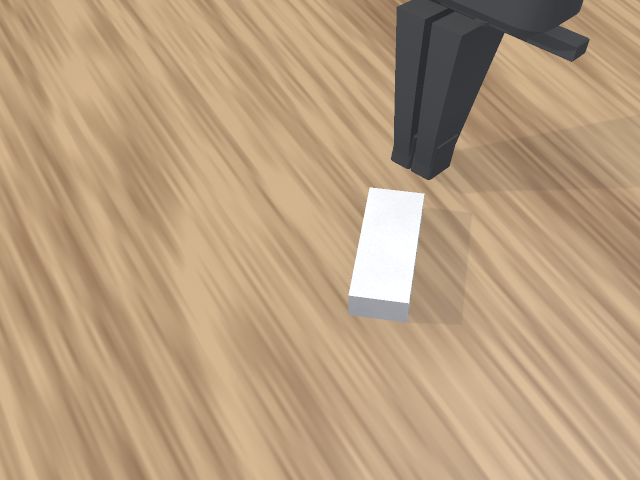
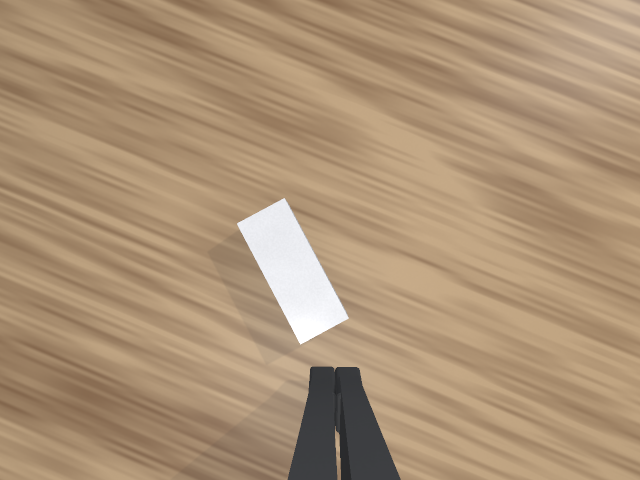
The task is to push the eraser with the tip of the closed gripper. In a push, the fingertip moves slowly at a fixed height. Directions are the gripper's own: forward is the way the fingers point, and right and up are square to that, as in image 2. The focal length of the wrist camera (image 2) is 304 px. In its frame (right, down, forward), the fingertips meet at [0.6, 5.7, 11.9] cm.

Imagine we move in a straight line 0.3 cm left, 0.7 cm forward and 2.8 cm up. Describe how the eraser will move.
It slides, and turns counterclockwise by about 5° (seen from above).

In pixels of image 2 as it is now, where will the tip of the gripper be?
[328, 310]

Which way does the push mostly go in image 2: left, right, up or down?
up

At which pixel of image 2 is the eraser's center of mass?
[293, 269]

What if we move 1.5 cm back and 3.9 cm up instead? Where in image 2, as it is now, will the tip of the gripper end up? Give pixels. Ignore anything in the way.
[338, 305]
